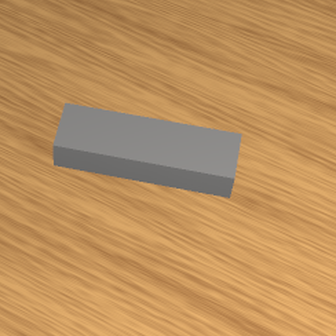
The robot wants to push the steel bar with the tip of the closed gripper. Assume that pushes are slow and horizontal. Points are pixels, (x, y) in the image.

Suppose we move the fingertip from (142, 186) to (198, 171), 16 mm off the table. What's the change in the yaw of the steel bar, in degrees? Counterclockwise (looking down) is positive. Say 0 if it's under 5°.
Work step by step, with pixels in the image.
In the image, it goes mostly right.
The center of mass is at (146, 149).
The push's line passes below the center of mass.
Pushing right, below the center of mass, turns it counterclockwise.
Answer: 13
